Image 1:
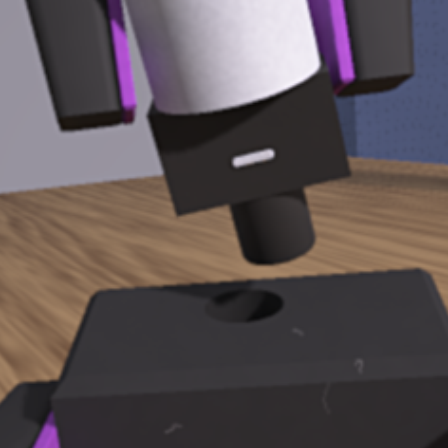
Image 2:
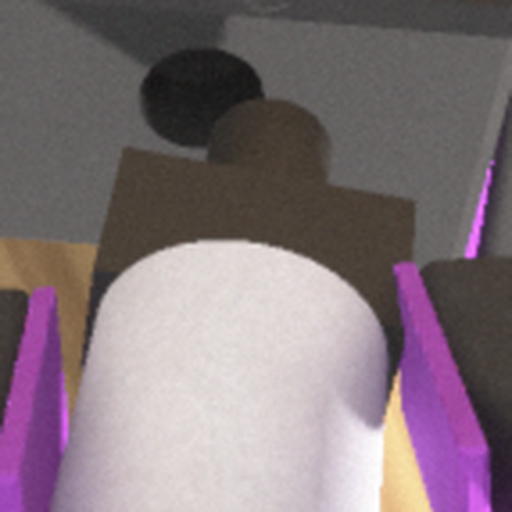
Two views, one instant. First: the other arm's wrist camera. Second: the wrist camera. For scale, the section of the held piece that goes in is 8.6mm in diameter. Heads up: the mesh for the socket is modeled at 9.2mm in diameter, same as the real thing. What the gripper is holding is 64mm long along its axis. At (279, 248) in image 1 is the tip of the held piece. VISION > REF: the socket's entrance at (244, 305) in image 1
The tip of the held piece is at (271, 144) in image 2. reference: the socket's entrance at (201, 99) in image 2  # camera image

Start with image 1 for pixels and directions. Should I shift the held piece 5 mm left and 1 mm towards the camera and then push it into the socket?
No. Tilt the held piece's back end 9.5 degrees right and 2.5 degrees away from the camera, pivoting on its tip. Then make that move, and guide it straight in.
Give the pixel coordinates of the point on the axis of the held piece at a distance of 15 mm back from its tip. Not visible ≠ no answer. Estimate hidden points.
(247, 125)
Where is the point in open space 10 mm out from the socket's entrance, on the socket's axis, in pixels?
(236, 223)
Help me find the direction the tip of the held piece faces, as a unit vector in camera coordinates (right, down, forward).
[0.26, 0.89, 0.37]
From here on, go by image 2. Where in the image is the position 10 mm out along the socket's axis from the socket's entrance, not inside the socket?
(207, 186)
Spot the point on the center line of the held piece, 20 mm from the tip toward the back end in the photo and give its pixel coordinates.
(239, 352)
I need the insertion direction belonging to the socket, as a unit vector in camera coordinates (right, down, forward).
[0.01, -0.57, 0.82]
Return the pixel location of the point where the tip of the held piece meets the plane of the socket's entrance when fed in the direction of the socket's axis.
(265, 91)
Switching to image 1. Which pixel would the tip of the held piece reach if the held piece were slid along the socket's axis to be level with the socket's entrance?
(283, 298)
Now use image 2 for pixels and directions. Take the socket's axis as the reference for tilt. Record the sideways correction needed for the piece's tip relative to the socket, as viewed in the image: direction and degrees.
Left, 9.8°
